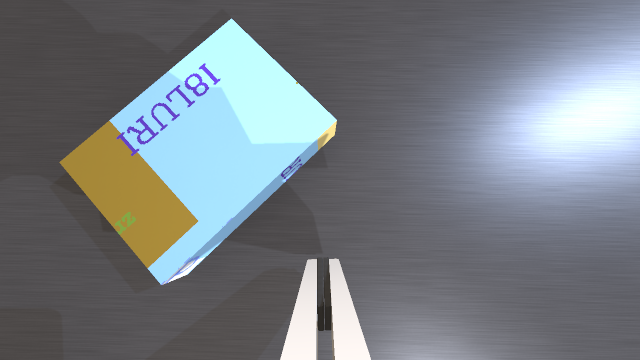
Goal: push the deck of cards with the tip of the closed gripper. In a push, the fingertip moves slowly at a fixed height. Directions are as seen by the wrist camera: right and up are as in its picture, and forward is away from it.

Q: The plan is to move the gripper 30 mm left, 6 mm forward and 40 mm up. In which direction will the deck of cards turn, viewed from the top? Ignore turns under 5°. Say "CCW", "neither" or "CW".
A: CCW

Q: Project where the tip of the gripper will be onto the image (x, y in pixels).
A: (246, 159)

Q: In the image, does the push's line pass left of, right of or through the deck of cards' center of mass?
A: Right of it
